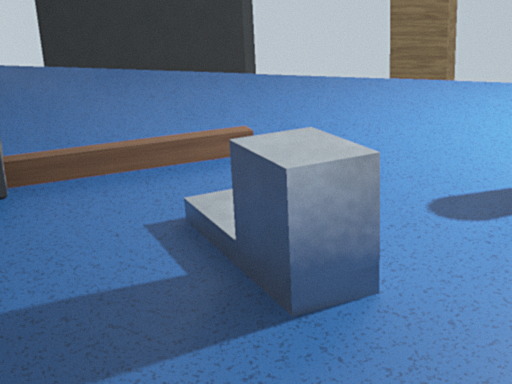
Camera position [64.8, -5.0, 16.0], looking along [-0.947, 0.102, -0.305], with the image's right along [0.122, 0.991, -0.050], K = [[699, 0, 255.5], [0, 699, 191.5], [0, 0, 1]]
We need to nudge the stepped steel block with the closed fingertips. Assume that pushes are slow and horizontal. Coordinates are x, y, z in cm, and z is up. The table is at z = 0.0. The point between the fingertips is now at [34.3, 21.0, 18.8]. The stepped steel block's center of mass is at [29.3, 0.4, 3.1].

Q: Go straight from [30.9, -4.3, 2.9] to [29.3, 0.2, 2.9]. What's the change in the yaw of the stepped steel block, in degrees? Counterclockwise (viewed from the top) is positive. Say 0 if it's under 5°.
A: 0
